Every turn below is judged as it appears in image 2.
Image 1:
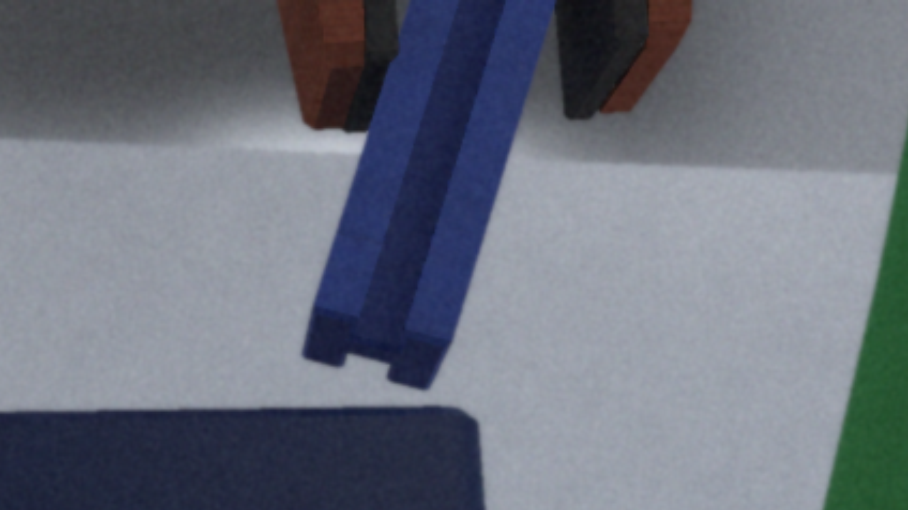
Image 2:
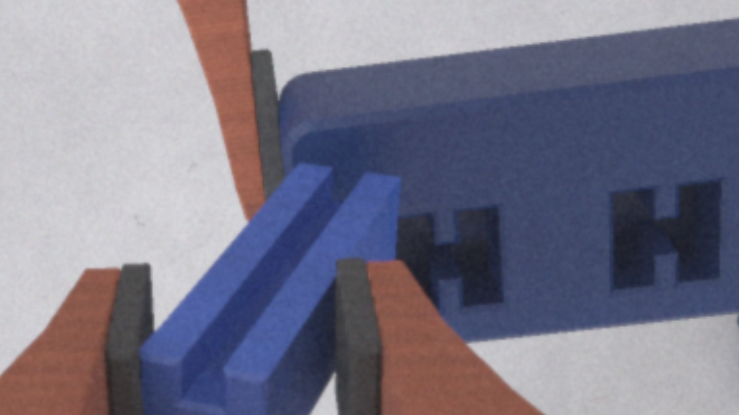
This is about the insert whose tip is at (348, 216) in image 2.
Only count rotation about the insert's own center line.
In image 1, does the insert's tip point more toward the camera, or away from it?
Toward
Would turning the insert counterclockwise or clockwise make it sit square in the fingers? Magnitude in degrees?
Counterclockwise, 2°
